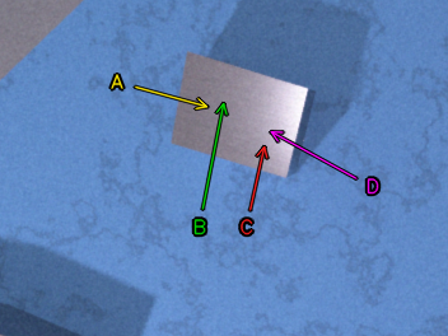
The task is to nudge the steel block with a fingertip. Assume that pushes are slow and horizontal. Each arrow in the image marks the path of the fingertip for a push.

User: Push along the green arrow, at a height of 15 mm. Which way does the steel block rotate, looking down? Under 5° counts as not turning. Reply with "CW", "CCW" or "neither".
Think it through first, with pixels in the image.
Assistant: The push goes from (202, 209) to (223, 103).
In the image, it goes mostly up.
The center of mass is at (245, 116).
The push's line passes left of the center of mass.
Pushing up, left of the center of mass, turns it clockwise.
Answer: CW
